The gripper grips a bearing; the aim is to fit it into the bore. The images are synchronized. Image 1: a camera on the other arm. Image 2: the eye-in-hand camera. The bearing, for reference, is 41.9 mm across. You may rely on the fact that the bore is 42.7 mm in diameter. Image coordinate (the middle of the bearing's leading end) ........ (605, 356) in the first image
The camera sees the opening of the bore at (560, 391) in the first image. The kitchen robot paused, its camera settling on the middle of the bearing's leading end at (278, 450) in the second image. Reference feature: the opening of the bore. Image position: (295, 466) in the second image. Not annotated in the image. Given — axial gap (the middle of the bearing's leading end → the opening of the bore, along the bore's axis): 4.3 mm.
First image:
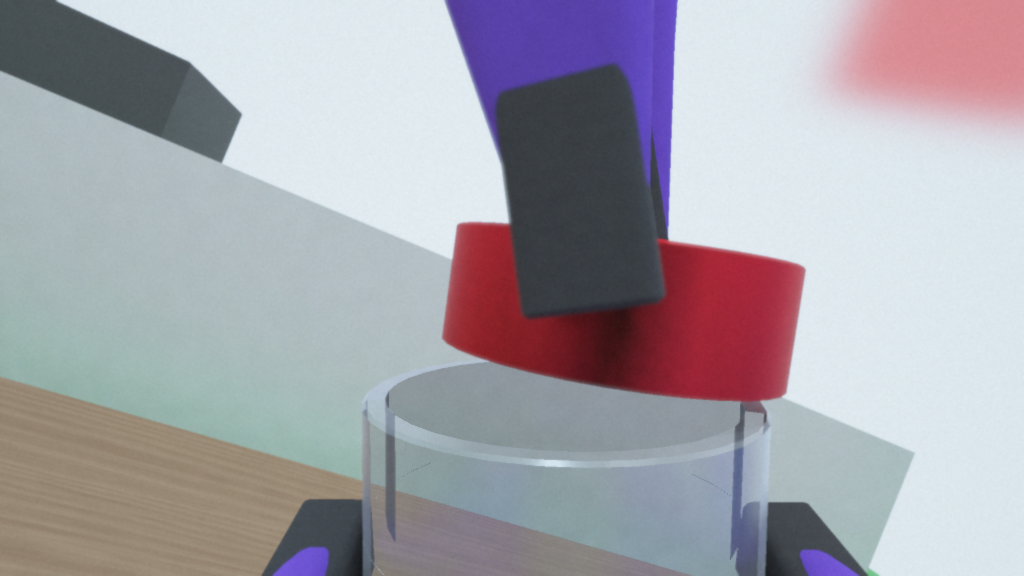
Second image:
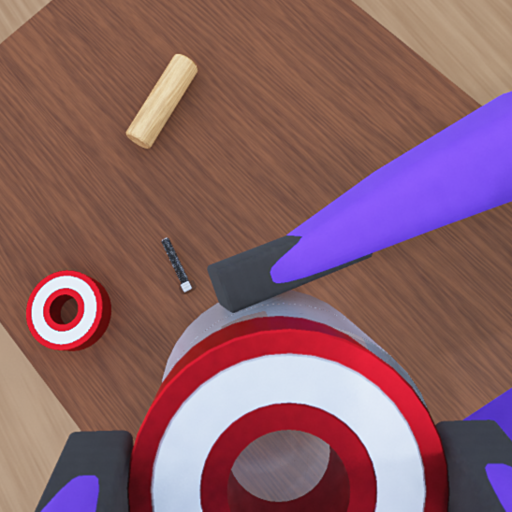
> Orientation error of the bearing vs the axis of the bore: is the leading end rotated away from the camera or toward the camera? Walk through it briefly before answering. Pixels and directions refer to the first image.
If it were straight, the bearing would be seen about 80° from end-on
It's seen about 82° from end-on
Its rear end leans 82 - 80 = 2° away from the camera, so its leading end points toward the camera
Final answer: toward

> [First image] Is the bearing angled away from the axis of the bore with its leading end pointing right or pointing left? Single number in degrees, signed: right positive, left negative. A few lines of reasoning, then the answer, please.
Leading end at (605, 356)
10 mm back along its center line: (617, 278)
If it were straight, that would be at (607, 277)
The difference has a component of 9.7 px right
At about 8.03 px/mm, that's 9.7 / 8.03 = 1.2 mm
Its rear end leans asin(1.2 / 10) = 7° that way, so its leading end points left
Final answer: -7

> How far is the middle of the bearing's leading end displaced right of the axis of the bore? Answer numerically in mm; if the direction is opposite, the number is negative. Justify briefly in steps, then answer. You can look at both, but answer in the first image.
Leading end at (605, 356), bore at (560, 391)
Gap along the axis ≈ 4.3 mm
Pushed straight in, it lands at (605, 389)
Its miss has a component of 44.8 px right
Scale that way ≈ 7.99 px/mm
Offset = 44.8 / 7.99 = 5.6 mm
Final answer: 5.6

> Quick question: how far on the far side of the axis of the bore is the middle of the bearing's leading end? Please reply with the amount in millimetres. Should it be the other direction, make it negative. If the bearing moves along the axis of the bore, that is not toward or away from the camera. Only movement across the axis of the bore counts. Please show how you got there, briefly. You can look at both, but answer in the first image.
The first image: leading end at (605, 356), bore at (560, 391)
The second image: leading end at (278, 450), bore at (295, 466)
Let g be the gap along the axis, d the offset away from the first image's camera, and s the offset to the right in the first image
s ≈ 5.6 mm
In the first image it looks 4.7 mm out along the axis: 0.97 g + 0.24 d - 0.01 s = 4.7
In the second image it looks -1.6 mm across the axis (right is positive): -0.99 d + 0.14 s = -1.6
Solving: g = 4.3 mm, d = 2.4 mm
Final answer: 2.4

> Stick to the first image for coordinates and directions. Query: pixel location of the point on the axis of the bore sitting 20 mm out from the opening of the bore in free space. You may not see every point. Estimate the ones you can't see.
(562, 230)

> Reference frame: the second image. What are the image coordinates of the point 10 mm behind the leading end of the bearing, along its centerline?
(285, 478)

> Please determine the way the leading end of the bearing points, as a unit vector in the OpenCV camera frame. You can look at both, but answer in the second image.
[0.00, 0.01, 1.00]

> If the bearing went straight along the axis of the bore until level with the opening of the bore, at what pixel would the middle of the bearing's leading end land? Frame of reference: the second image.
(274, 437)
